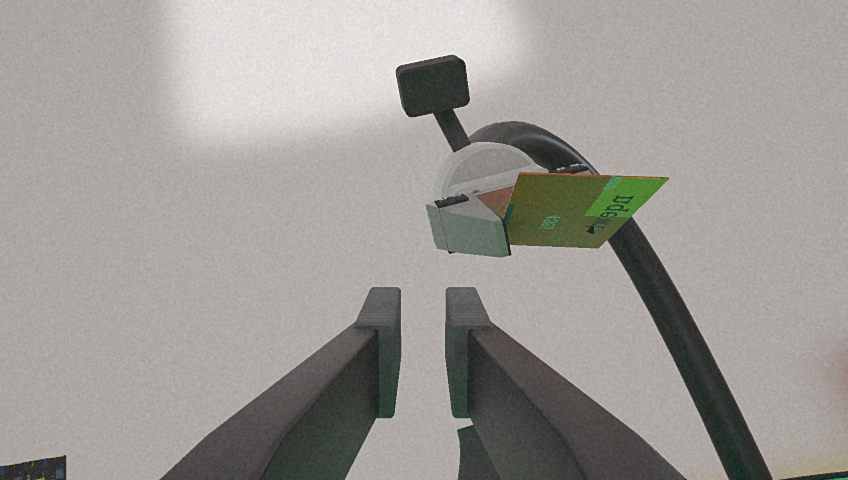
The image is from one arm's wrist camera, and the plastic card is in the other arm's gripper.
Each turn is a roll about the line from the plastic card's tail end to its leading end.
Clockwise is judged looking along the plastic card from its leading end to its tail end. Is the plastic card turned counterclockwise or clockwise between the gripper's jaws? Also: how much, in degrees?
Clockwise, 18 degrees
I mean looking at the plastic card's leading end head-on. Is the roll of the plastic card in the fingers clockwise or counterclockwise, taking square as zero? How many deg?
Clockwise, 18 degrees
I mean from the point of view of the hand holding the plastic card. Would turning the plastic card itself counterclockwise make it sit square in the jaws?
No
